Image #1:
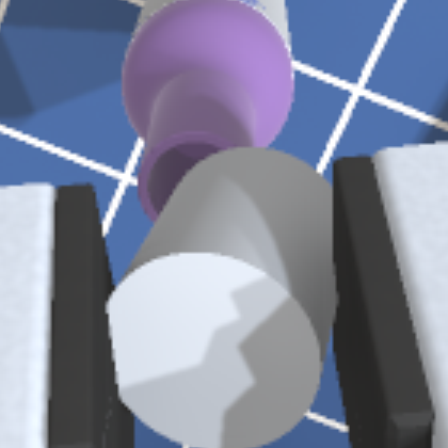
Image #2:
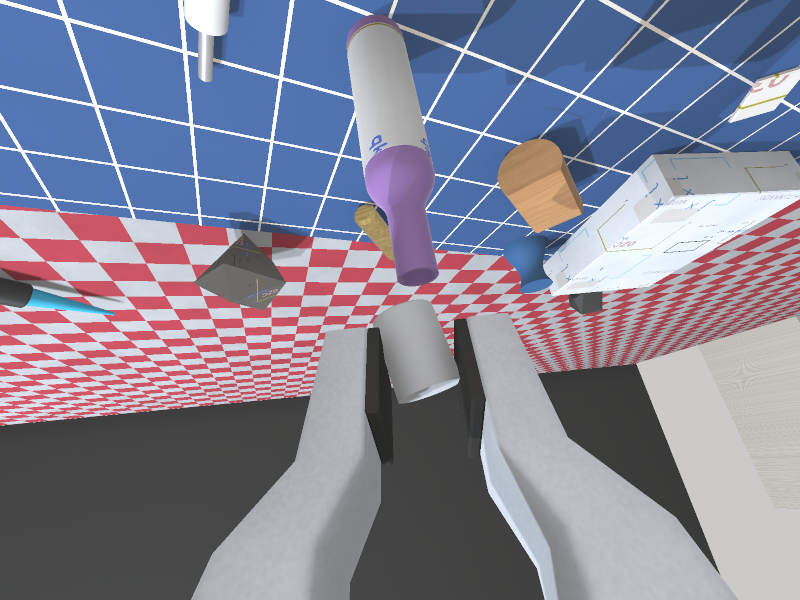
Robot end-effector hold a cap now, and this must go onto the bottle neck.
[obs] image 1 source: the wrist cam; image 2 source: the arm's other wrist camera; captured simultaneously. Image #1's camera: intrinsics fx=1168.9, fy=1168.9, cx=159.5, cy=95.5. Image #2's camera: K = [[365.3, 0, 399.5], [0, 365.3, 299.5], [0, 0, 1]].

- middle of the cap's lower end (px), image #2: [402, 314]
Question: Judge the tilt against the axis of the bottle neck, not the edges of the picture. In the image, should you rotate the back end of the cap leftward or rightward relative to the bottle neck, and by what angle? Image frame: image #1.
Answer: Rightward, 10°
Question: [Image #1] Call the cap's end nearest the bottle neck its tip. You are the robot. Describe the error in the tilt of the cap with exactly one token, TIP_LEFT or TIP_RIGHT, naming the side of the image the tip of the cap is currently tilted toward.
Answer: TIP_RIGHT
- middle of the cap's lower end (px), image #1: [257, 231]
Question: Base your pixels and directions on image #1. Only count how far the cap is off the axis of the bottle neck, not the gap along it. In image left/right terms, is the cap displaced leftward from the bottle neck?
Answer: No
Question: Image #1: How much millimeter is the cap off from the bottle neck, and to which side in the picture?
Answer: 5.2 mm to the right
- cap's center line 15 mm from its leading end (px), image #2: [425, 376]
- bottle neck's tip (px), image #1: [196, 187]
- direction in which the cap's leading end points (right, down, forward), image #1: [0.25, -0.32, 0.91]
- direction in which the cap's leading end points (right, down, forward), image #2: [-0.32, -0.87, 0.38]
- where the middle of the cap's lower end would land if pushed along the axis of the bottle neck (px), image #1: [256, 188]
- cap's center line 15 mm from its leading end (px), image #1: [218, 327]
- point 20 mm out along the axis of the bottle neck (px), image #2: [433, 359]
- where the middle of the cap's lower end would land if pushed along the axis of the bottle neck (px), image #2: [396, 280]
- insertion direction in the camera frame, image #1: [0.07, -0.30, 0.95]
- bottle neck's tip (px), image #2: [418, 277]
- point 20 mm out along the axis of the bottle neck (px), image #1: [184, 297]
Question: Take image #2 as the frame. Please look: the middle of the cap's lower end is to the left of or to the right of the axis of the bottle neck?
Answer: left
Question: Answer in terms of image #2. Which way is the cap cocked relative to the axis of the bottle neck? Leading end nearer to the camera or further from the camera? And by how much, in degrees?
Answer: 0°
